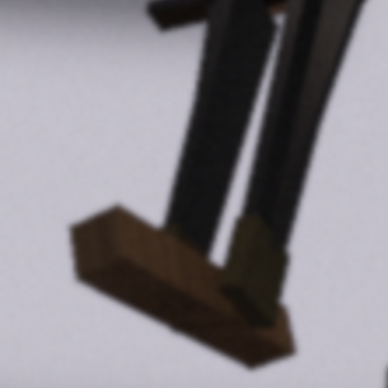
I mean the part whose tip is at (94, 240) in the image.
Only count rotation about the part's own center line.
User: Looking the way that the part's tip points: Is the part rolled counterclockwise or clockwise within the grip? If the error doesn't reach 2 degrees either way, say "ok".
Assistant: clockwise
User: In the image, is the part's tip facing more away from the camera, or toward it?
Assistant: toward
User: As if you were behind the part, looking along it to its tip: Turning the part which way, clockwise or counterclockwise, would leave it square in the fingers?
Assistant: counterclockwise
